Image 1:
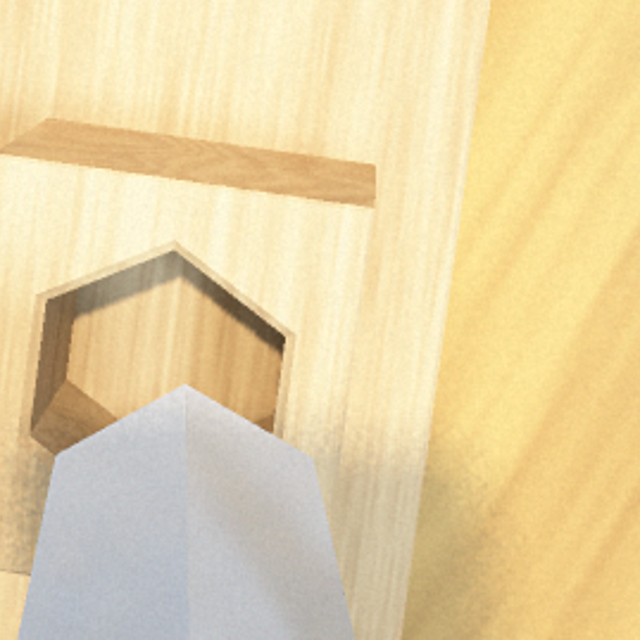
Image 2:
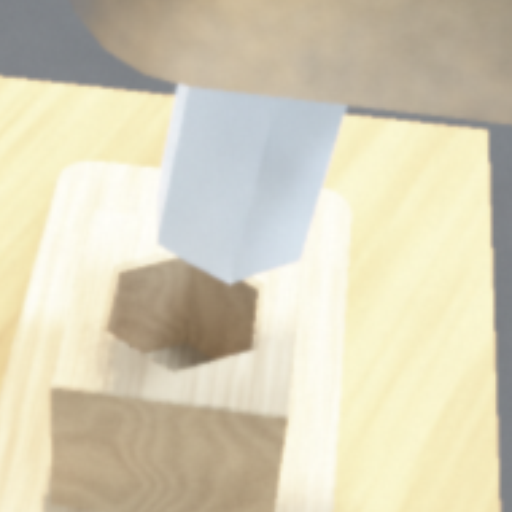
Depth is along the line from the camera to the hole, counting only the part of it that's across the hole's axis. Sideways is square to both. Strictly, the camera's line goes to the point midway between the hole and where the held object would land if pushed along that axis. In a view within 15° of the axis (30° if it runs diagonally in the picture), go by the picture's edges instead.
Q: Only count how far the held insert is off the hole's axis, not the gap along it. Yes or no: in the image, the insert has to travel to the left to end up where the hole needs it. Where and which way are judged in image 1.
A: Yes
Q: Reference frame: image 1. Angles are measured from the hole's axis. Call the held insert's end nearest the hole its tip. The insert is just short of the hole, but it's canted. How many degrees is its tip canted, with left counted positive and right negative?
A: +6°
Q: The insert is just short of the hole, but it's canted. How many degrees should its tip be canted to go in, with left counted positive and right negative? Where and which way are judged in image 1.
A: -6°
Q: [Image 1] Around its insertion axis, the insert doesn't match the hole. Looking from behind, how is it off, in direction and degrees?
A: Counter-clockwise by 7°
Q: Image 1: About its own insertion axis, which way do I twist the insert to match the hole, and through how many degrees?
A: Clockwise, through 7 degrees.
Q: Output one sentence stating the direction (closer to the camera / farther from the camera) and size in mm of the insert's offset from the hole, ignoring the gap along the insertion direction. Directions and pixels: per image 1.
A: The insert is 3.5 mm farther from the camera.
